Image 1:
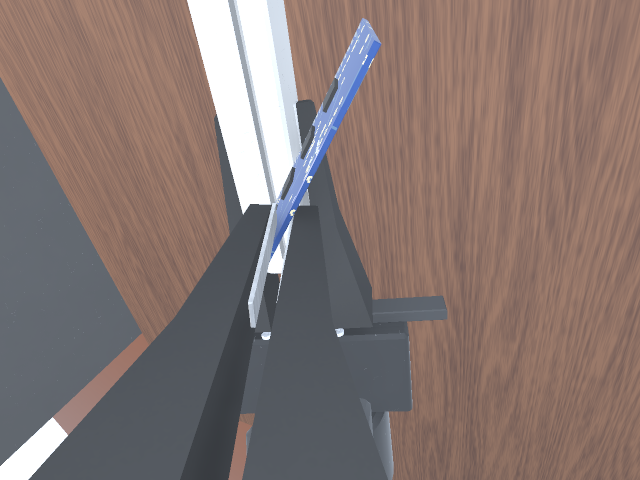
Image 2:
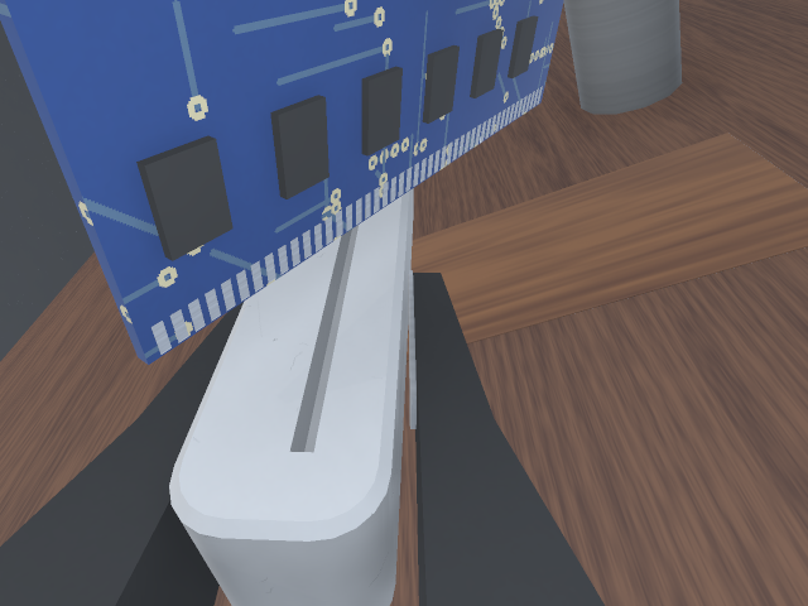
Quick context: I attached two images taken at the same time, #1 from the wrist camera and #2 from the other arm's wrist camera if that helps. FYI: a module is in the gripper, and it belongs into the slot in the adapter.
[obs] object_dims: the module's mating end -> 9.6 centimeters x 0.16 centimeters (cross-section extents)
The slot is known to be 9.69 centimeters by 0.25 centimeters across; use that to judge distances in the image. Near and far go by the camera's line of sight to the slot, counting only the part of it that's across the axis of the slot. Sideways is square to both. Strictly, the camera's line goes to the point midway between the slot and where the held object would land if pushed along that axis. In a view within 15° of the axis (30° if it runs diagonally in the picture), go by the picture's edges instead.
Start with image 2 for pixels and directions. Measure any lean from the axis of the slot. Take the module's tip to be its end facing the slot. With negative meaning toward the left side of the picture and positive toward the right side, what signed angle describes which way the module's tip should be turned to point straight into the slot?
+3°

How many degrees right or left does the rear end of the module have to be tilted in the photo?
3° left.

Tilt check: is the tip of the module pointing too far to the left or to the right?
left

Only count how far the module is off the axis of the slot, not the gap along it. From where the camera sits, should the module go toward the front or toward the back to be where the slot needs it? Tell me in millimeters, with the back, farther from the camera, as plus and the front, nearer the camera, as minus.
+6.2 mm

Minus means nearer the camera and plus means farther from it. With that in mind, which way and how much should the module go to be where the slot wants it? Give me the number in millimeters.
+6.2 mm

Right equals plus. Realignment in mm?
-10.7 mm

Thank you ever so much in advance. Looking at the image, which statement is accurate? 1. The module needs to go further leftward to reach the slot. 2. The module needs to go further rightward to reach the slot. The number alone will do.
1

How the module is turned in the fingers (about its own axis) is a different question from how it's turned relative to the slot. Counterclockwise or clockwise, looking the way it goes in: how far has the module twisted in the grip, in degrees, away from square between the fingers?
clockwise, 24 degrees

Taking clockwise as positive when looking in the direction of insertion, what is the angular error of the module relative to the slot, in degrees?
32°
